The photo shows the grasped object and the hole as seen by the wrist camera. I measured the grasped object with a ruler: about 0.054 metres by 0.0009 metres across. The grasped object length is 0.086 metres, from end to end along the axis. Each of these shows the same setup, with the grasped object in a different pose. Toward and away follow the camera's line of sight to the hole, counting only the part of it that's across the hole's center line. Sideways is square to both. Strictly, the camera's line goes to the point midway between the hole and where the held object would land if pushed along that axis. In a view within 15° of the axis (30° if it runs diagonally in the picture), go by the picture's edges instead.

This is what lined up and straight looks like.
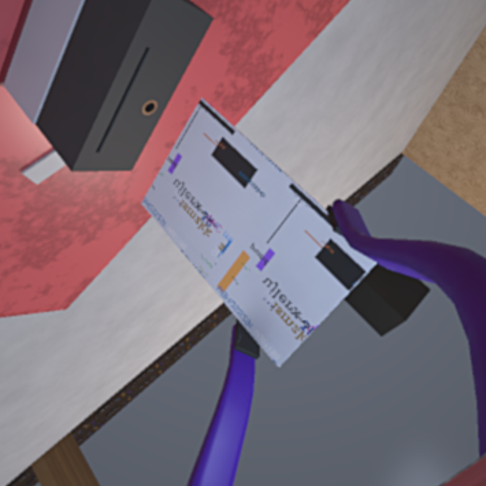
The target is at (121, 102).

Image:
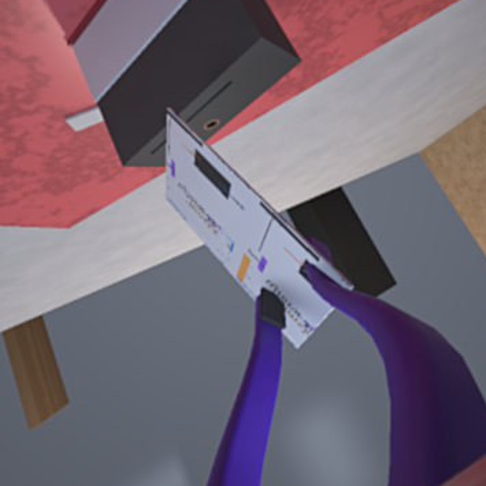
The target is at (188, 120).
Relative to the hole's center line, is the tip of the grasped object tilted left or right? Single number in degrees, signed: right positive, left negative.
-16
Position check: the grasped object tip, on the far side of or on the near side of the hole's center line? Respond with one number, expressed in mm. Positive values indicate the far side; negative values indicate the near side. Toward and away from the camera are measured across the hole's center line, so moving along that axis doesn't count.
-6.9
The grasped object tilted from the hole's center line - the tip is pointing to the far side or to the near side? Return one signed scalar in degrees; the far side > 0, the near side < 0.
11
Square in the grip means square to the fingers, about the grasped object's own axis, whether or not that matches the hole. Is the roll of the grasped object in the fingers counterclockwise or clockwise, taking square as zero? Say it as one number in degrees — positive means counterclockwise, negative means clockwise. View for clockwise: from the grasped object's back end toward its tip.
31
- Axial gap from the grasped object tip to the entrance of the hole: 15.6 mm

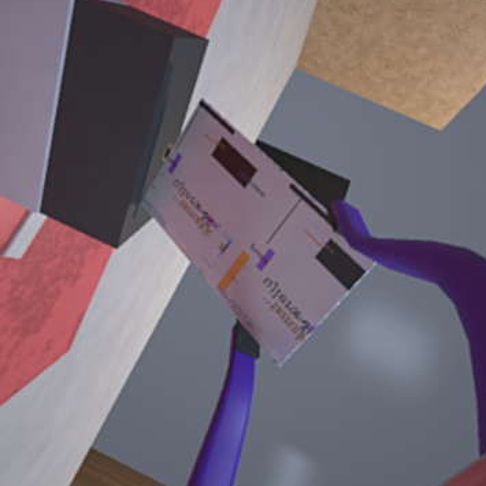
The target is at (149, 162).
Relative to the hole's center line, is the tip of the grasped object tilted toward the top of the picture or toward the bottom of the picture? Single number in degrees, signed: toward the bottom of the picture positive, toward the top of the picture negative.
-19
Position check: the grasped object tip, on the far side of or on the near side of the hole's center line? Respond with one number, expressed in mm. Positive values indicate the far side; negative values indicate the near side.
1.2
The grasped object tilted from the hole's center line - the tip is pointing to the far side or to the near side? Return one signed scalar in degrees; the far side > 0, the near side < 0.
18
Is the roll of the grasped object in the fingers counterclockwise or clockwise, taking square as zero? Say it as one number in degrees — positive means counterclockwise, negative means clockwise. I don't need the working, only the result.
0
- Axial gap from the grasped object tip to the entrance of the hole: 5.5 mm

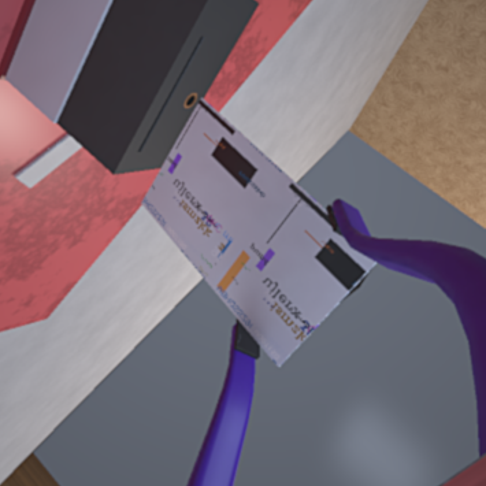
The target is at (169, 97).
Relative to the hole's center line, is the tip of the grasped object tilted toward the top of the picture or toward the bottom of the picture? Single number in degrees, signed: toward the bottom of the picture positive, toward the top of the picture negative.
-5
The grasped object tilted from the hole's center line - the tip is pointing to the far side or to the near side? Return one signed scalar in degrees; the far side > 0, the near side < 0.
9
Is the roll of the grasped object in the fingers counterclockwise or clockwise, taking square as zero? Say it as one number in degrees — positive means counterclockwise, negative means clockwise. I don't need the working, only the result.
0
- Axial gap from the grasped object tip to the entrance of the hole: 14.5 mm

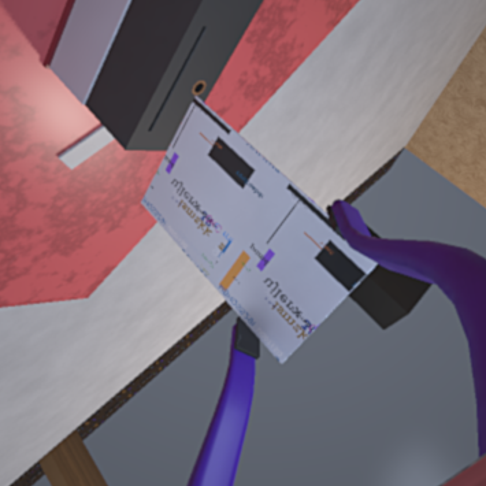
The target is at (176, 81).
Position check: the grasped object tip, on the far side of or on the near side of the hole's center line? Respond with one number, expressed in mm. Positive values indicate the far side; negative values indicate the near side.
-8.3
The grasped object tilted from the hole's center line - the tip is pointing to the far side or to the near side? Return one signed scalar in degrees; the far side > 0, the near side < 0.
-1
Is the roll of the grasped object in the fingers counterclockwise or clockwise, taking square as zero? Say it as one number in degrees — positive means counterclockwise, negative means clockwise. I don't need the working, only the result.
4
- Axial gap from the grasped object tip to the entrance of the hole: 28.8 mm

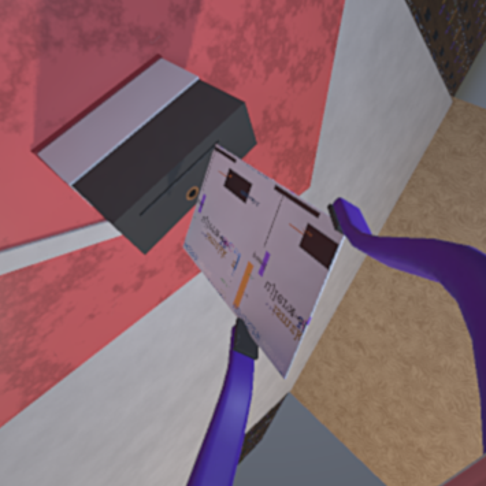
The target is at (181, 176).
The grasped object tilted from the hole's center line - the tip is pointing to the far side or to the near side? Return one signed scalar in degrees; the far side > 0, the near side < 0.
20
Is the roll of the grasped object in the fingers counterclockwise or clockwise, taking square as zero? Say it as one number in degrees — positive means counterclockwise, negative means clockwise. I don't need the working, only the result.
6
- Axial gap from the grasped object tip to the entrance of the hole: 15.6 mm

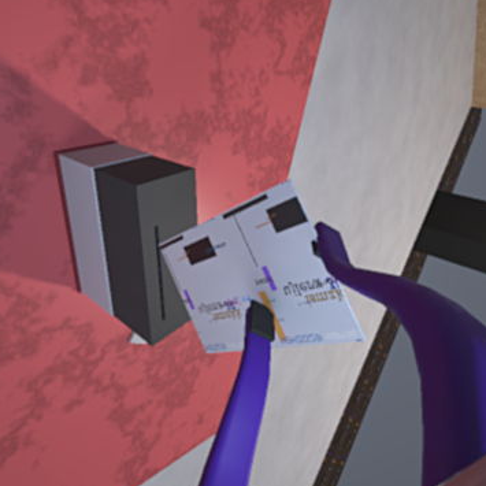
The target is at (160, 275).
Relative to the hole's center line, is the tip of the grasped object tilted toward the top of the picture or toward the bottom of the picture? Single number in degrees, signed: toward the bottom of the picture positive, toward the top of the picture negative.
22
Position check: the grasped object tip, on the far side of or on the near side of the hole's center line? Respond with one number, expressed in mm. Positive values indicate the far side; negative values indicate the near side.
-3.0
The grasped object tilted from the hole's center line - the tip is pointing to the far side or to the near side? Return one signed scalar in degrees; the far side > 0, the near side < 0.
28
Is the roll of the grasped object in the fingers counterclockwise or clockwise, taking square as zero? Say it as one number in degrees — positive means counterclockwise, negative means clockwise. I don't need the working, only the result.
30
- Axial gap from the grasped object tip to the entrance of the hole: 22.9 mm

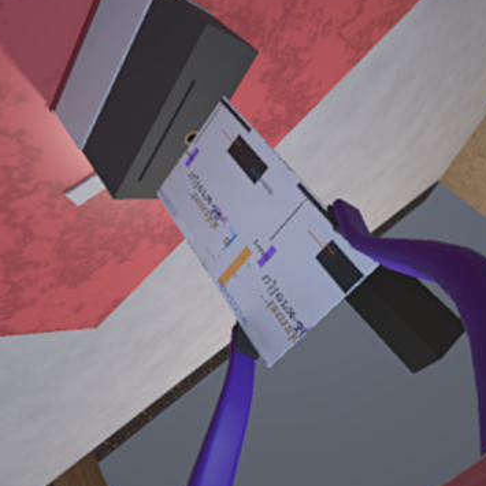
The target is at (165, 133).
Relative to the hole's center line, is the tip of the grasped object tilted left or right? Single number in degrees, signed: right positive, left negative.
3
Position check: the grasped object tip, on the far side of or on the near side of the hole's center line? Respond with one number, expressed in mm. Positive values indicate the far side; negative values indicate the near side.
-2.2
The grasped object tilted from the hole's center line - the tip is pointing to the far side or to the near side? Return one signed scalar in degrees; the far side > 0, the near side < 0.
0
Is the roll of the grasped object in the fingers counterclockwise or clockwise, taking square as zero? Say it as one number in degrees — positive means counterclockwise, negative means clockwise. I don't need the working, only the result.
-2
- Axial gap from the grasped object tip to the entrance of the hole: 16.0 mm
